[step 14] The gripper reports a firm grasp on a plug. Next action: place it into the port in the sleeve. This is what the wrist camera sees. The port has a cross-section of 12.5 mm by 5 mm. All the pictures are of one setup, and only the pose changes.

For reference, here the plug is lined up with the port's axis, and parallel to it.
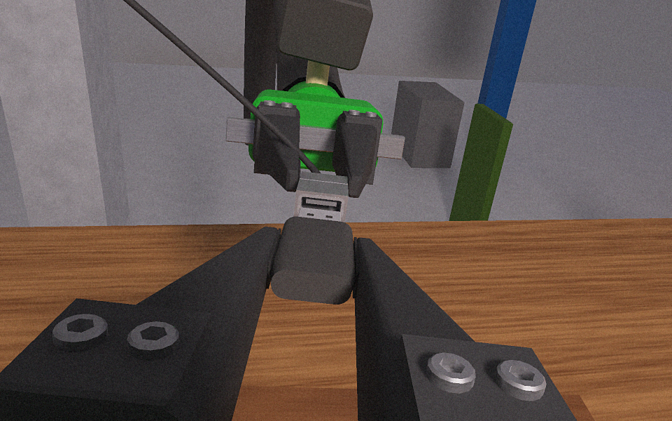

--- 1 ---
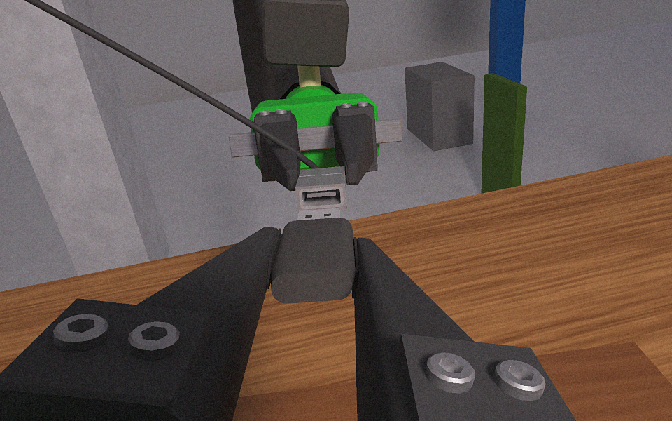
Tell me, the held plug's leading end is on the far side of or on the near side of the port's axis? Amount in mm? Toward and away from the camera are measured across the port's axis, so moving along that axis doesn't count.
0.1 mm to the far side
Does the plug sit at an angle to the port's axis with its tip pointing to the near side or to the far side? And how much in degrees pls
0 deg
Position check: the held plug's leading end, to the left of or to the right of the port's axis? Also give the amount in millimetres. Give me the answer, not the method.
0.2 mm right
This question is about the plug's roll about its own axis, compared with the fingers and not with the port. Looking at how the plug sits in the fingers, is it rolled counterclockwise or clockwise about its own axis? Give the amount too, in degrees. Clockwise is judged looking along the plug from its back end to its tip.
12 deg counterclockwise
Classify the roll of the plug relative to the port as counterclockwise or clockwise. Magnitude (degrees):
0 deg
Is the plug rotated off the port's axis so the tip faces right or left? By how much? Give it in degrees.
0 deg

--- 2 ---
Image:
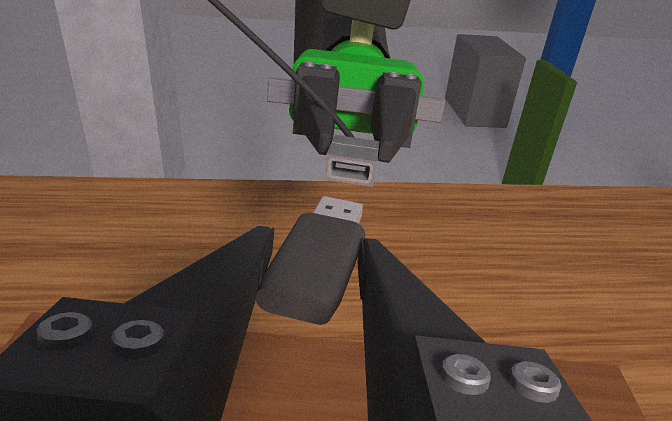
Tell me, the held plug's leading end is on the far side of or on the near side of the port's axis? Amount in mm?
4.2 mm to the far side
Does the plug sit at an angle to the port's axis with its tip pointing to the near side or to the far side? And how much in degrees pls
8 deg to the near side
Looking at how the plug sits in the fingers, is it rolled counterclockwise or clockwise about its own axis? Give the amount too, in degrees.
2 deg counterclockwise
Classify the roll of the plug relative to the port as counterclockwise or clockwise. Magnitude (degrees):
1 deg counterclockwise
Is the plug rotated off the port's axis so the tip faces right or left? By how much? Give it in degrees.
6 deg right

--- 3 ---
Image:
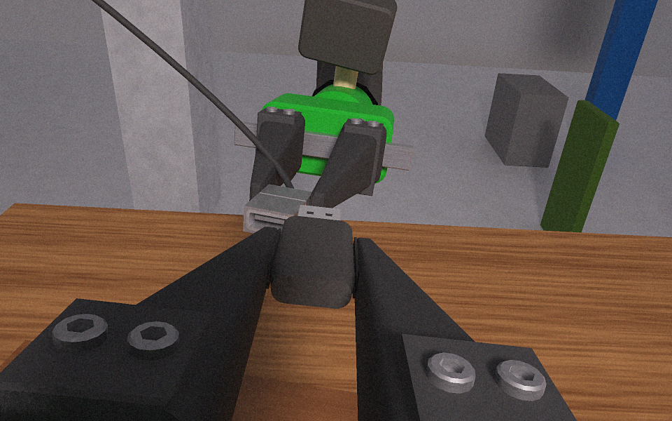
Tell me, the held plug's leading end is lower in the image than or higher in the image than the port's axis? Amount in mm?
5.7 mm higher
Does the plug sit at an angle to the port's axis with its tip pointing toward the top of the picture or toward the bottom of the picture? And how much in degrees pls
1 deg up
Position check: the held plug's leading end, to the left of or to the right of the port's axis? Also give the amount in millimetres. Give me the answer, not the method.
17.2 mm right
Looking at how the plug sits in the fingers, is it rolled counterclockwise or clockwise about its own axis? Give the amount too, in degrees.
0 deg
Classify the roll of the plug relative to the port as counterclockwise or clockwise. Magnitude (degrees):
0 deg
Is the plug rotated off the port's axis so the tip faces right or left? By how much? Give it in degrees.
11 deg left

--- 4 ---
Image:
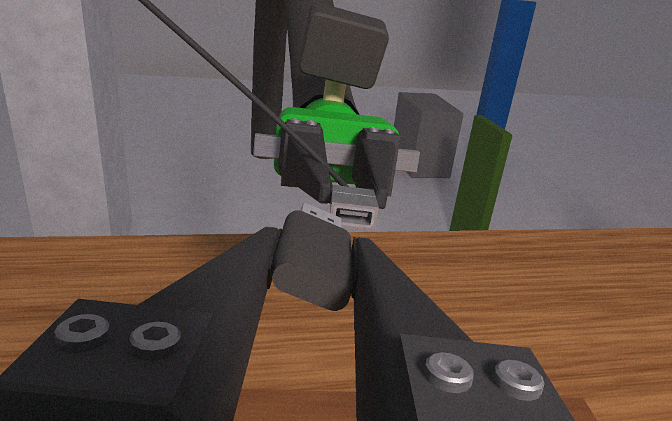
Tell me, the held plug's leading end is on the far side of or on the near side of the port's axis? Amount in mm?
8.3 mm to the near side
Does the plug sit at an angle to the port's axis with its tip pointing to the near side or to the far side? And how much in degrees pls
1 deg to the near side
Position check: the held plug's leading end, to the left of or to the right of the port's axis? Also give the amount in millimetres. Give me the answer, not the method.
10.8 mm left
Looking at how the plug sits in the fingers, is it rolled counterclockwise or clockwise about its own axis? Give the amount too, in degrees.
17 deg clockwise
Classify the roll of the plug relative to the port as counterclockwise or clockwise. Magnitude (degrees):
17 deg clockwise
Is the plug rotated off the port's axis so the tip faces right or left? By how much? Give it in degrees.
0 deg

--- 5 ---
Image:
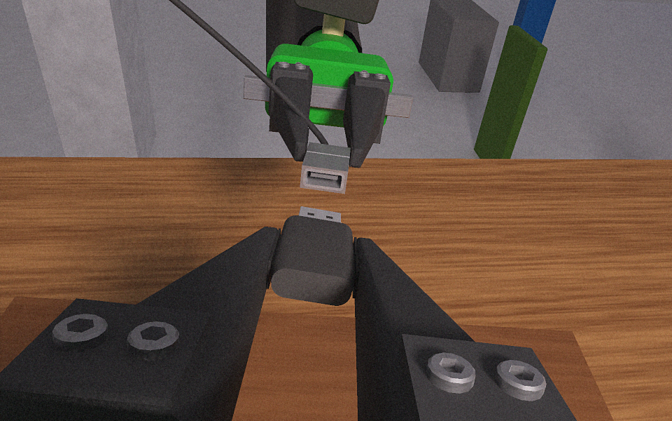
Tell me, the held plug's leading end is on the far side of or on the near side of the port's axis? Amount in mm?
2.6 mm to the near side
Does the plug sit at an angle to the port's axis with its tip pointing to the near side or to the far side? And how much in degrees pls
10 deg to the far side
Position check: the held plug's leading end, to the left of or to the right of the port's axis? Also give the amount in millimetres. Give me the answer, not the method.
1.0 mm right
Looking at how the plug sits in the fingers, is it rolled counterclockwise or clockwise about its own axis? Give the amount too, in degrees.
3 deg clockwise
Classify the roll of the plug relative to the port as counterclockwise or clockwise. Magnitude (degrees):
3 deg clockwise
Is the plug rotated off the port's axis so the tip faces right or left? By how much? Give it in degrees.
1 deg left

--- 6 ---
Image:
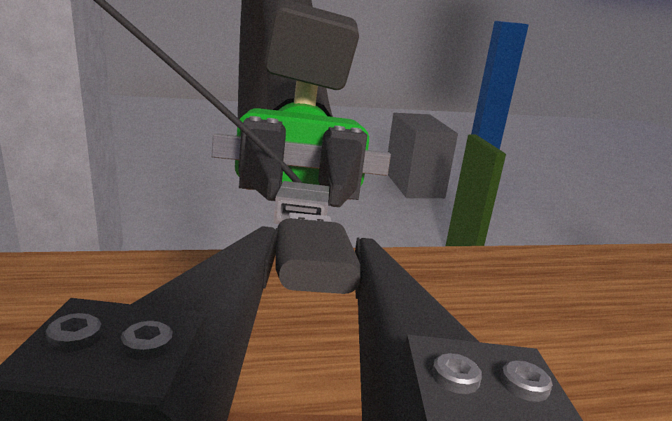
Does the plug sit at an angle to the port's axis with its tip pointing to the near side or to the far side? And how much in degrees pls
3 deg to the far side
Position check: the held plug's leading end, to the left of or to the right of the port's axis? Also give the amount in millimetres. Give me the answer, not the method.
3.0 mm right
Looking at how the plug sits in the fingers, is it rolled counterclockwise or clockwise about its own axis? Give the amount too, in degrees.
0 deg
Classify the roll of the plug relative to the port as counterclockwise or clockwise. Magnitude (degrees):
0 deg
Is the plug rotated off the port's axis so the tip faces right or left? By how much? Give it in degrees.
6 deg left

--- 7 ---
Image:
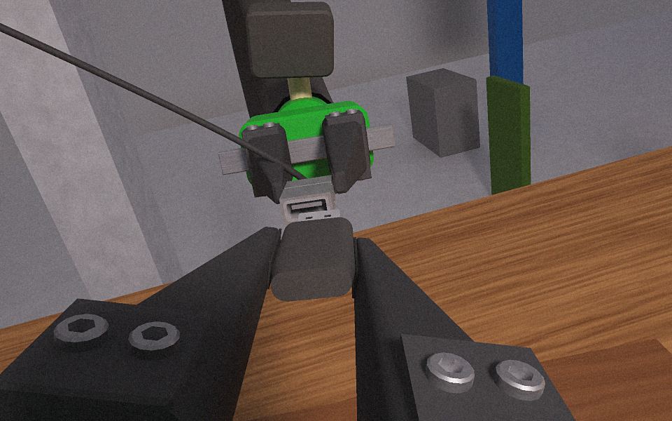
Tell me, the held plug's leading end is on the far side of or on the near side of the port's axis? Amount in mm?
1.3 mm to the near side
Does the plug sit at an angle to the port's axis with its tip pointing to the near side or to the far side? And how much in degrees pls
0 deg
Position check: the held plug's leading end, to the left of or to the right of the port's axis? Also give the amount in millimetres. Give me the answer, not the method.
4.5 mm right
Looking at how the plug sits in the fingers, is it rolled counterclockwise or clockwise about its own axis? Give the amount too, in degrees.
14 deg counterclockwise
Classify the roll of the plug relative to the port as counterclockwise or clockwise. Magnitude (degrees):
2 deg clockwise
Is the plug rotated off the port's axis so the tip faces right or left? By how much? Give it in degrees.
0 deg
